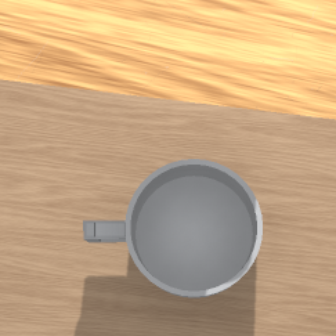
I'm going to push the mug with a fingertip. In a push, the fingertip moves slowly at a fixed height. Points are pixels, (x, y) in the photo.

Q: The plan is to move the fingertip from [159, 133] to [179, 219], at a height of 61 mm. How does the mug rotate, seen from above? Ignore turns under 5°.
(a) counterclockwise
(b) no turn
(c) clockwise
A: b
